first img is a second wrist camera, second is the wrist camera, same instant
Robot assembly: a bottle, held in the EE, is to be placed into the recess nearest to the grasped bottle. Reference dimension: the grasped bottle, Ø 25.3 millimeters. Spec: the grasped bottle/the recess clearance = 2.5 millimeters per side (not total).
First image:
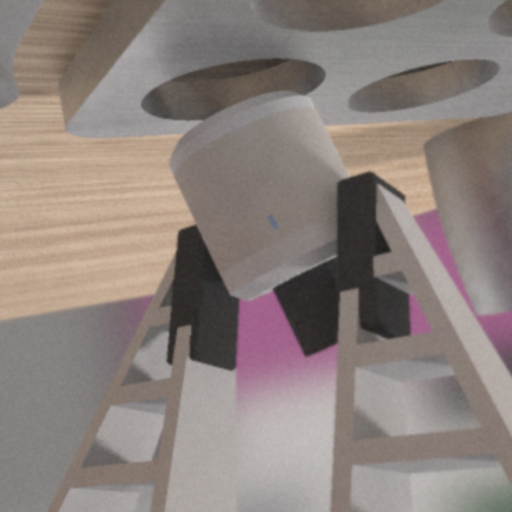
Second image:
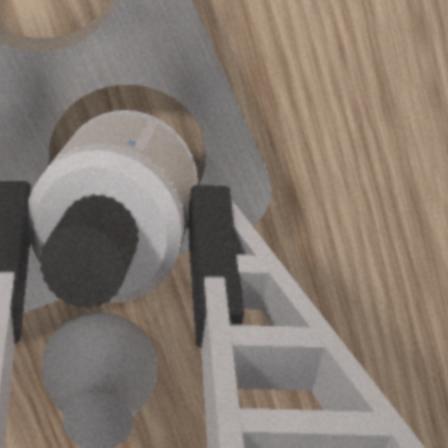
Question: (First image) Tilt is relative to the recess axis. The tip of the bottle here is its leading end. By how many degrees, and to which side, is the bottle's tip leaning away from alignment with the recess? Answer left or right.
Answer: 14 degrees, left
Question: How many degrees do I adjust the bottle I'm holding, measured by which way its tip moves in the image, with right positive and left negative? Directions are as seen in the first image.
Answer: 14°
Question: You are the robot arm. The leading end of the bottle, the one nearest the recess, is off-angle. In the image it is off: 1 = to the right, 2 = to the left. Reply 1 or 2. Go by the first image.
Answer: 2
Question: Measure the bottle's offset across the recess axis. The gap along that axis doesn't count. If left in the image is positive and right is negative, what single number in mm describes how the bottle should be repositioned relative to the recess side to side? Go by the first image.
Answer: -0.9 mm
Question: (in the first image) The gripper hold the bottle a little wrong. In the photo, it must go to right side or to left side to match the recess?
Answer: Right side
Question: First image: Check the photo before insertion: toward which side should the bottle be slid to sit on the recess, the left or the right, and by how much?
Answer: The right, 0.9 mm
